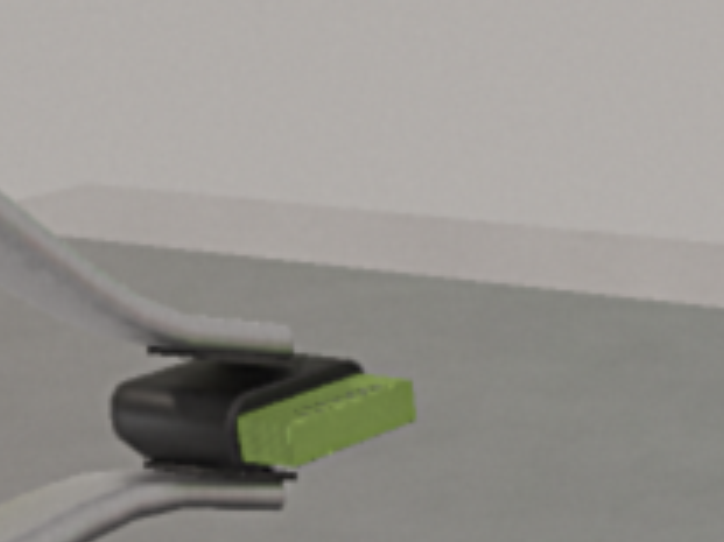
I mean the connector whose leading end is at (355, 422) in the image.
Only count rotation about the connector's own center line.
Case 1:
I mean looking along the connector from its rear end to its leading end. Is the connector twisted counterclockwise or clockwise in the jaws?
clockwise
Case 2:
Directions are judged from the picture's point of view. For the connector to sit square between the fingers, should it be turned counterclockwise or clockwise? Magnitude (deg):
clockwise, 17°
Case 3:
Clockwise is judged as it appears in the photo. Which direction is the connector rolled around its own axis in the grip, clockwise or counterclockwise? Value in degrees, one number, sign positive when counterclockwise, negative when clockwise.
17
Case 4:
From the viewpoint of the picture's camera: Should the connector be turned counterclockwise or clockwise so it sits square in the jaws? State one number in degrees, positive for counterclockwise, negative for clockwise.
-17
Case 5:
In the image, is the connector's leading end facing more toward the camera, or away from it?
toward
